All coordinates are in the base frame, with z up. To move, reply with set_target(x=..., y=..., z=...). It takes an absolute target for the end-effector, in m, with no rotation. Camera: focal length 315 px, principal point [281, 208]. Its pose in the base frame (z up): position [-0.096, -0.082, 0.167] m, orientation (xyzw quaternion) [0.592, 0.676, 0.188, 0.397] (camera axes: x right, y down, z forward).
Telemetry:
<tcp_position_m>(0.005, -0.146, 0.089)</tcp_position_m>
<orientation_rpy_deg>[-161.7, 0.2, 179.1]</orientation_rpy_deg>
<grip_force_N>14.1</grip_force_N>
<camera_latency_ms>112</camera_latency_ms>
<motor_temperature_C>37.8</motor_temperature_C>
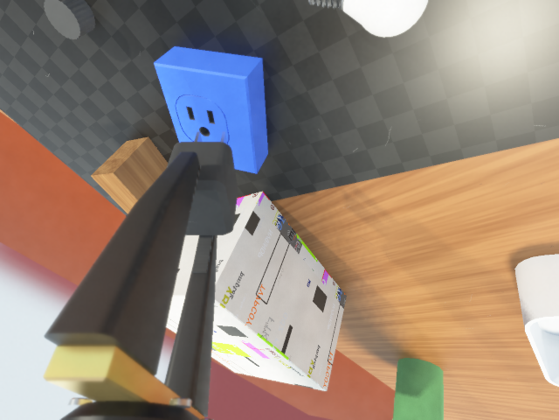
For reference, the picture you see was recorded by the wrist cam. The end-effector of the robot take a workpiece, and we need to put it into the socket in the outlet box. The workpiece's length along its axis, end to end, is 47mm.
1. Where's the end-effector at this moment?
(0.005, -0.146, 0.089)
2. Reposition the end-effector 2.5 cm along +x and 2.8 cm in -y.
set_target(x=0.030, y=-0.174, z=0.089)
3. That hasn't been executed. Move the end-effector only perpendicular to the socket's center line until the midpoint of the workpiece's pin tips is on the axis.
set_target(x=0.008, y=-0.164, z=0.089)
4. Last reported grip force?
14.1 N
